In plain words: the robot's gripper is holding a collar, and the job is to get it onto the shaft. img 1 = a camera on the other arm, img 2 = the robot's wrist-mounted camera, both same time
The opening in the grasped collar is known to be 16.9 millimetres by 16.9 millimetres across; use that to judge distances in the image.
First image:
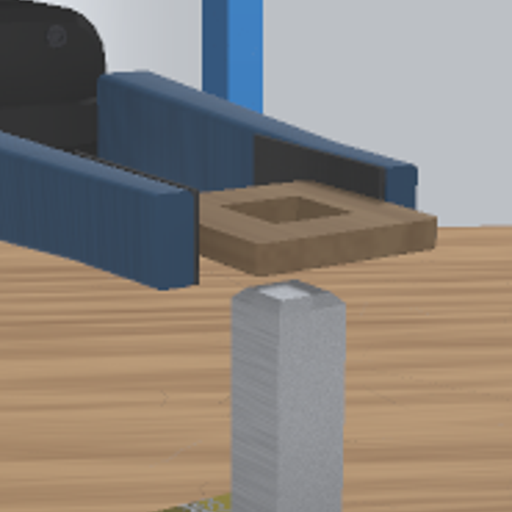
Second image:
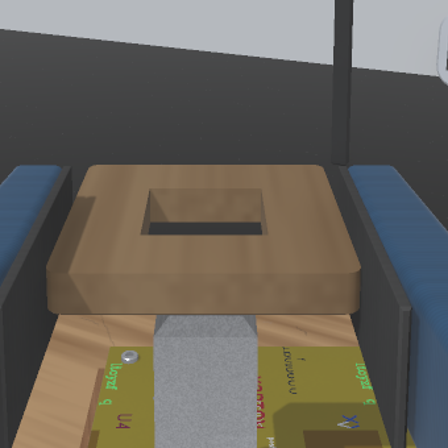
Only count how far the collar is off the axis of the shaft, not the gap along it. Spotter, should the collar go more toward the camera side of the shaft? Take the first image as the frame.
Yes

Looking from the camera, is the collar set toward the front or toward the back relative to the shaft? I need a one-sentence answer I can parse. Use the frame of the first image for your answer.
It is set toward the back.

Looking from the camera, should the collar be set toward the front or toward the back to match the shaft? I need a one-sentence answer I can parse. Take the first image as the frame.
It should be set toward the front.
